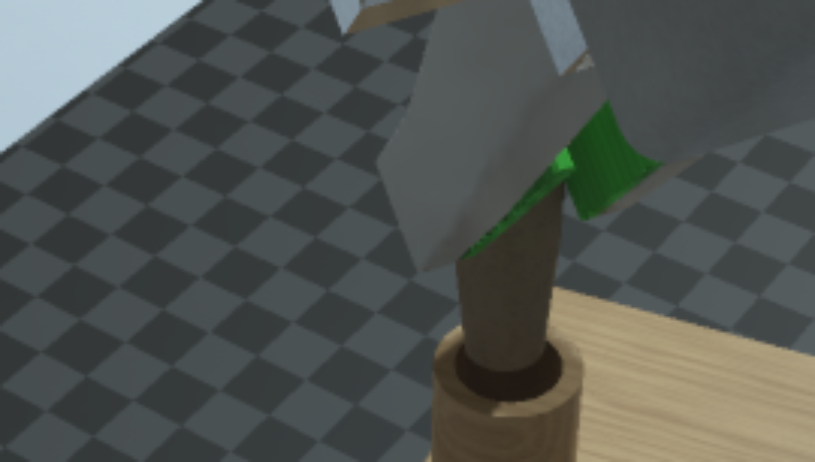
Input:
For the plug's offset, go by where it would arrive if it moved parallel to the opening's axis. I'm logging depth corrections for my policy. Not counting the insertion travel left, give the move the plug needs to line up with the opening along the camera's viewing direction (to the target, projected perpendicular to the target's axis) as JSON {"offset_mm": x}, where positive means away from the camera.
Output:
{"offset_mm": -3}
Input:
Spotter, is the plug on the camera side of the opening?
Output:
No
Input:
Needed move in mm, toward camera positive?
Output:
3 mm
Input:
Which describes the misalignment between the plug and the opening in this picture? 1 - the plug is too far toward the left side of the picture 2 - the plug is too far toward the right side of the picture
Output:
1
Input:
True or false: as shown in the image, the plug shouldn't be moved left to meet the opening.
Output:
True
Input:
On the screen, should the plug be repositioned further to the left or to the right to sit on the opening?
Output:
It should be repositioned further to the right.
